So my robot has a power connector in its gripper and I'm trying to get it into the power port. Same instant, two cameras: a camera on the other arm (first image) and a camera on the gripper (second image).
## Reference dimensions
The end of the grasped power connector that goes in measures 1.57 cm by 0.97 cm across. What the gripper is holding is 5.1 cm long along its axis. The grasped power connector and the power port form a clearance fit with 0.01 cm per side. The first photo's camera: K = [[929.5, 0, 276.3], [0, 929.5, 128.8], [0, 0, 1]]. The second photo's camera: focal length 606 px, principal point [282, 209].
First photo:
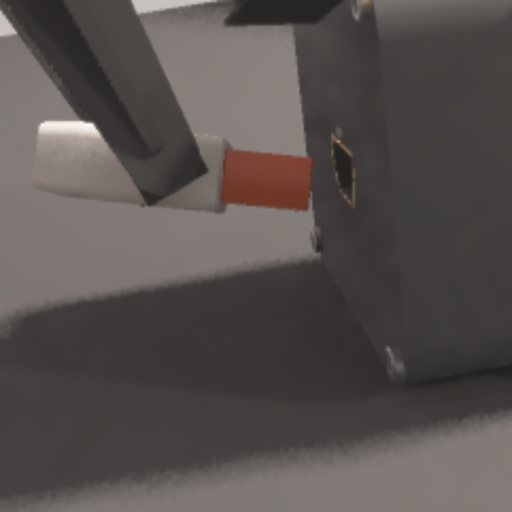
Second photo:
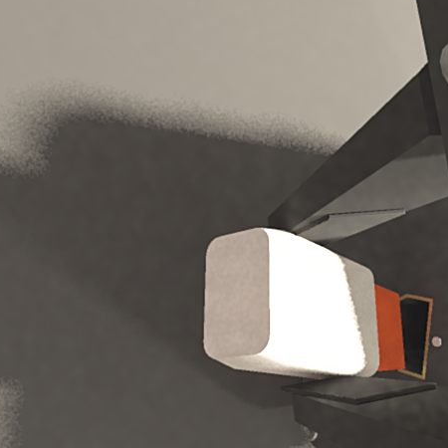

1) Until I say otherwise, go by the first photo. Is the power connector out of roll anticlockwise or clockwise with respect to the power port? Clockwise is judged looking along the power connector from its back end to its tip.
Anticlockwise
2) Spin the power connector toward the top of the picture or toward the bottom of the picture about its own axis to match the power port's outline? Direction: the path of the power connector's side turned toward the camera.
Down
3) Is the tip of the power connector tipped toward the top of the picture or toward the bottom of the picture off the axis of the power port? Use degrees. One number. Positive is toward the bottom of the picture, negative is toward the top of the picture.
+15
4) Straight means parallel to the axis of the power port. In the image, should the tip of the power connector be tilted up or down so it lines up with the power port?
up
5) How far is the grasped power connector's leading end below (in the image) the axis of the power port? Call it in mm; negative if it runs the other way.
+2
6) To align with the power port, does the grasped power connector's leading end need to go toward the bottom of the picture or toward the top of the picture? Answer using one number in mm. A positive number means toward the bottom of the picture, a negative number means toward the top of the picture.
-2
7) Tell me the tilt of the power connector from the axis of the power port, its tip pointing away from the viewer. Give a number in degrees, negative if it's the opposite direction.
-9
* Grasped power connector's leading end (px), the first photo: [310, 186]
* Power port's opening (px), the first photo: [343, 171]
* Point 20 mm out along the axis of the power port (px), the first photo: [240, 187]
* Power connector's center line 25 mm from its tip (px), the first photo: [180, 172]
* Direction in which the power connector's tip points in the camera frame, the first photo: [0.99, 0.10, -0.03]
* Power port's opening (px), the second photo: [407, 333]
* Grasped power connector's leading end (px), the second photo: [381, 333]
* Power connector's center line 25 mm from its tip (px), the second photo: [322, 316]
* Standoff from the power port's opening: 7 mm
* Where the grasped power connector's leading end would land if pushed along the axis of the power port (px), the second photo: [400, 331]
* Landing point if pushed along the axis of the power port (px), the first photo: [344, 180]
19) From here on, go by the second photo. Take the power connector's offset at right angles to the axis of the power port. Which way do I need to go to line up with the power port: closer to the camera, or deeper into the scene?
Closer to the camera.
